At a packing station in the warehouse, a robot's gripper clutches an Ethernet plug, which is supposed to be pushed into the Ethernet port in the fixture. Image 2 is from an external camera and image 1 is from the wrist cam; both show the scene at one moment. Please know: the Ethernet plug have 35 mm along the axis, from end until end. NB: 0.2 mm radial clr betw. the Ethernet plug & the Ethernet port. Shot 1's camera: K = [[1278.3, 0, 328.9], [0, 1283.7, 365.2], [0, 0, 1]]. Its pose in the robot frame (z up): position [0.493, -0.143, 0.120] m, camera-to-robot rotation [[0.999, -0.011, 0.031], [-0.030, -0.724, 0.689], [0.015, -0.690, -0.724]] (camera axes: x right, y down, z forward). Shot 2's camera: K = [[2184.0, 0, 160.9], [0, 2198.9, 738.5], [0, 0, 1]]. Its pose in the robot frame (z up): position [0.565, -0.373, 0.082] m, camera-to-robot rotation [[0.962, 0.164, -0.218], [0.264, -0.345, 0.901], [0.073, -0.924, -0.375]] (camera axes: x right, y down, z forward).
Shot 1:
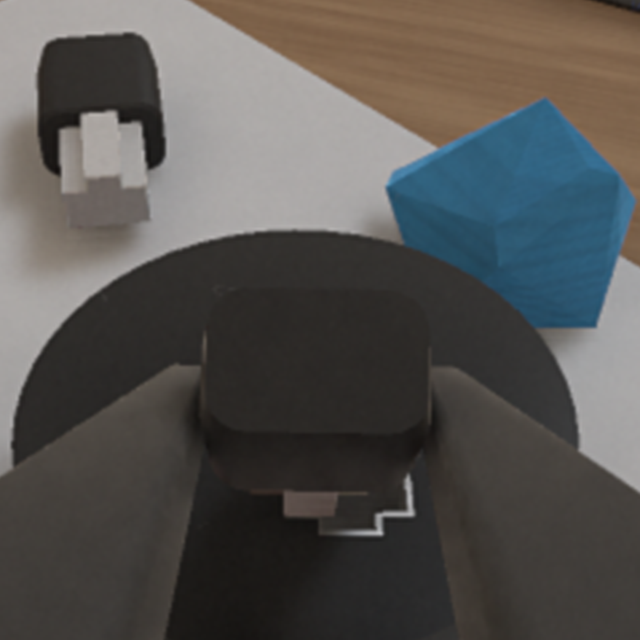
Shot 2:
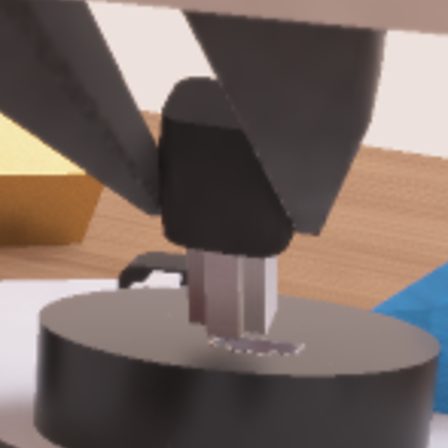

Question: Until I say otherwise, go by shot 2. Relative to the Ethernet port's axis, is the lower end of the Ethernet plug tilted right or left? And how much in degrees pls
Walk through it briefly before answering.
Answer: Lower end at (233, 316)
30 mm back along its center line: (228, 136)
If it were straight, that would be at (251, 103)
The difference has a component of 19.2 px left
At about 7.19 px/mm, that's 19.2 / 7.19 = 2.7 mm
Its tail end leans asin(2.7 / 30) = 5° that way, so its lower end points right
So: 5° right
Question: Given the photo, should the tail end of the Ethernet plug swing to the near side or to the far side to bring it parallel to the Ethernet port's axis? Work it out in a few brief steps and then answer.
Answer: If it were straight, the Ethernet plug would be seen about 79° from end-on
It's seen about 53° from end-on
Its tail end leans 79 - 53 = 26° to the near side, so its lower end points to the far side
So: Far side
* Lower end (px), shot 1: (309, 462)
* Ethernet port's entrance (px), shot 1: (348, 486)
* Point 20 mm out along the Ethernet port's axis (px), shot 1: (353, 350)
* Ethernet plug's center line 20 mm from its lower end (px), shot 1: (313, 411)
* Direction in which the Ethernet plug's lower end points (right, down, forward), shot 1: [-0.03, 0.29, 0.96]
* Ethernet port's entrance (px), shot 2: (257, 344)
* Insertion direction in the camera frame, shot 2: [-0.07, 0.92, 0.38]
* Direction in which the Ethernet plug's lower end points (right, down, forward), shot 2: [0.05, 0.67, 0.74]
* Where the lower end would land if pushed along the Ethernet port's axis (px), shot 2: (231, 341)
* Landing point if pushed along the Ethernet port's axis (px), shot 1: (309, 484)
